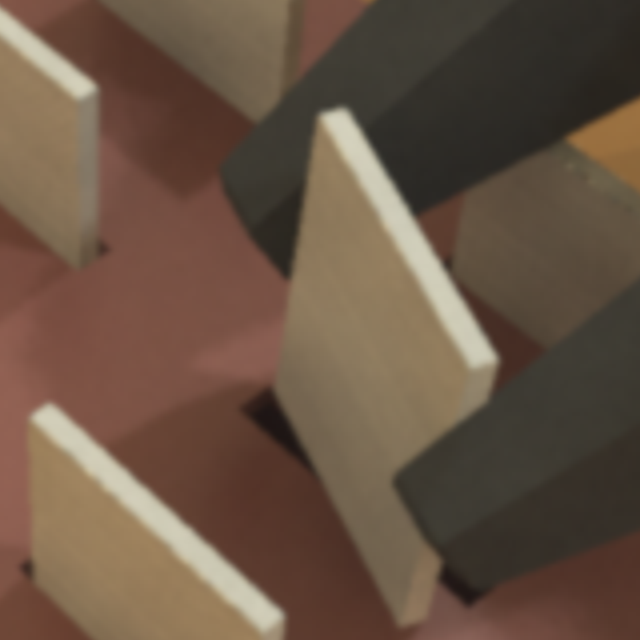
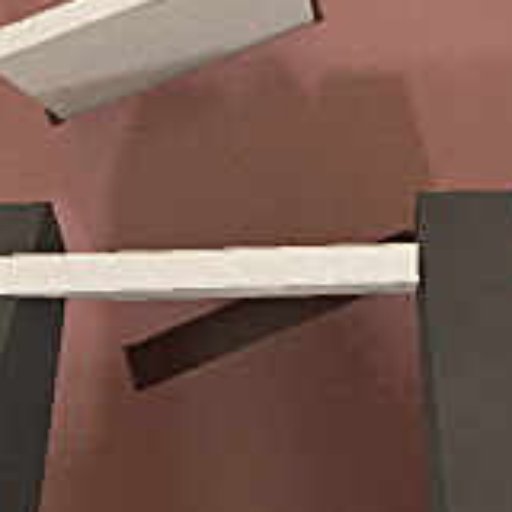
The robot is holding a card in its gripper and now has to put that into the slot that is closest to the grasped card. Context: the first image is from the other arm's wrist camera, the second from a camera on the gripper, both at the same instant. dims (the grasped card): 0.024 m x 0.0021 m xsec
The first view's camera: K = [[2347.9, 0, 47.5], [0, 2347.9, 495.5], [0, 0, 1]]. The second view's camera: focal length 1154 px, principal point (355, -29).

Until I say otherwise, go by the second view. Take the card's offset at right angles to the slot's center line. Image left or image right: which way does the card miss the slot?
Image left
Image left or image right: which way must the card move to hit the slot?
Image right
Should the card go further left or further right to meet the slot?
right
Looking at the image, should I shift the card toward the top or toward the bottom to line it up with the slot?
Shift it toward the bottom of the image.
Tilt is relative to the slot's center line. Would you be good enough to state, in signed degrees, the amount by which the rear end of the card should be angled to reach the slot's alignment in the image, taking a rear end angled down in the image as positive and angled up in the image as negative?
-2°
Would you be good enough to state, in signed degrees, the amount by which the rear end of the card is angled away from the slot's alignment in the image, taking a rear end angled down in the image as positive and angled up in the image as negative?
+2°
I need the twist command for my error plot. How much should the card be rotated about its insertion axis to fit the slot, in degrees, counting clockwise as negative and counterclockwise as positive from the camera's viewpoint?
20°
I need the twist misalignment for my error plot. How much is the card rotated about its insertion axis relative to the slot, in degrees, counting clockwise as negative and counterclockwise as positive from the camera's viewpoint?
-20°
